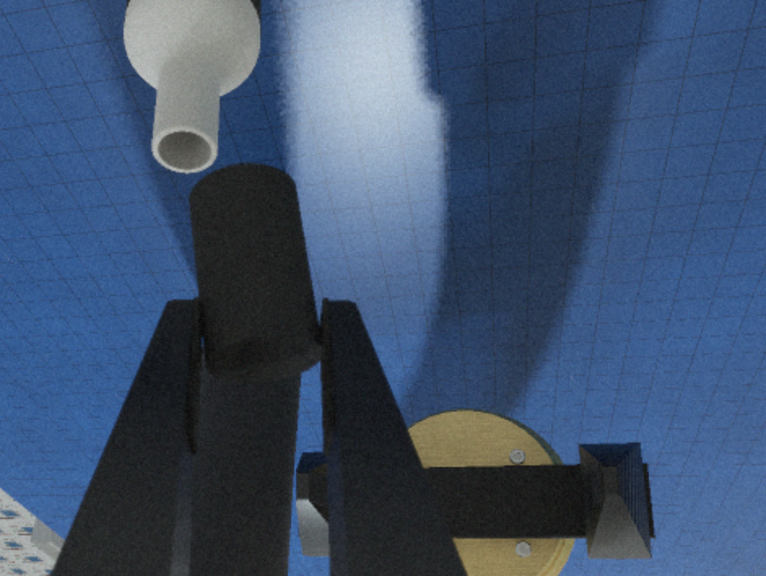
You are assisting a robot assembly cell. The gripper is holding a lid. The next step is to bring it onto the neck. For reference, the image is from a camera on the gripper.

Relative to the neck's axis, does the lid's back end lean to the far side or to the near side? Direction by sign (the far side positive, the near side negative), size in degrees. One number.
+6
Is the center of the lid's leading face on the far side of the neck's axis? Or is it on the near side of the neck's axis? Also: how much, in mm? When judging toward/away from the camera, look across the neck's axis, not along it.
Near side, 6.7 mm
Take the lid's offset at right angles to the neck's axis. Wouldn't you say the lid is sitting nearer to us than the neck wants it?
Yes
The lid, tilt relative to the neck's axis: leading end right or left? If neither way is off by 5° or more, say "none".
Left
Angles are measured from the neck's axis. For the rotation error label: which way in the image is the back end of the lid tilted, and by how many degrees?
Right, 8°
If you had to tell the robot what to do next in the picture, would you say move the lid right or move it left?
I'd say move it left.
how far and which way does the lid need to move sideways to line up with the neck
9.6 mm left
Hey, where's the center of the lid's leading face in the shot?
[242, 195]
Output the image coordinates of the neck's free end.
[184, 151]
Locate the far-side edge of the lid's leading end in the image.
[238, 224]
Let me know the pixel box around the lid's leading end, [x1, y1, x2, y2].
[189, 161, 296, 225]
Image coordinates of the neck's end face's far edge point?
[184, 173]
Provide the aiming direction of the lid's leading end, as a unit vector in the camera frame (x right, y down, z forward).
[-0.12, -0.92, 0.38]
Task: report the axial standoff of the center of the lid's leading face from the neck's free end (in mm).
14.8 mm
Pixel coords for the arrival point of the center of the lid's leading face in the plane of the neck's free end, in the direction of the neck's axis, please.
[244, 125]
